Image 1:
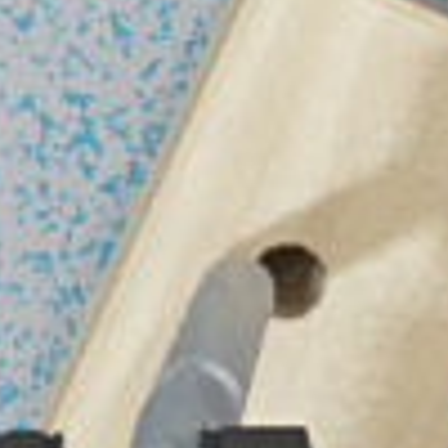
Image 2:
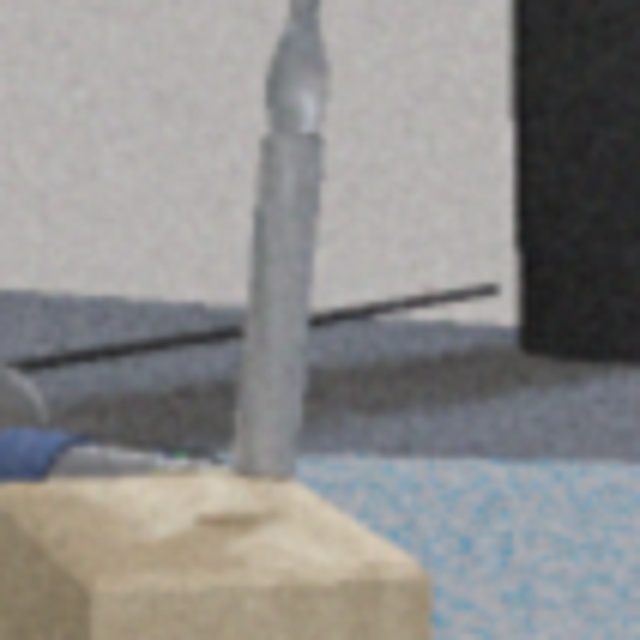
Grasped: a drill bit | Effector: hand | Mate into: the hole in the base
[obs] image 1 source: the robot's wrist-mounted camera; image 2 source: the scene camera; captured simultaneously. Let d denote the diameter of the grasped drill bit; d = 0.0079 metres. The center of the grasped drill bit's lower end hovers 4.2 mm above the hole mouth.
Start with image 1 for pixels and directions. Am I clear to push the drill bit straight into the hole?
No. Tilt the drill bit's rear end 7.9° right, pivoting on its leading end. Shift the drill bit 6 mm right. Then slide it straight in.
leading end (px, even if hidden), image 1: (236, 291)
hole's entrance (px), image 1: (287, 282)
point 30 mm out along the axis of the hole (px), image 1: (315, 352)
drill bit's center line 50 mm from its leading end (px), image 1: (184, 437)
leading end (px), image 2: (263, 478)
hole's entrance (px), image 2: (227, 518)
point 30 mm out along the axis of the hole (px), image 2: (225, 269)
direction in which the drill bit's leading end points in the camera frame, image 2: [-0.10, 0.99, -0.14]
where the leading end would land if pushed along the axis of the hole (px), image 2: (263, 513)
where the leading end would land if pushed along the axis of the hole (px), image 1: (234, 283)
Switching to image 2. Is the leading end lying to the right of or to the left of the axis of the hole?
right
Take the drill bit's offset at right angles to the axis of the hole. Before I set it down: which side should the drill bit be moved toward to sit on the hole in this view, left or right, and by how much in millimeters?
Left, 4 millimeters
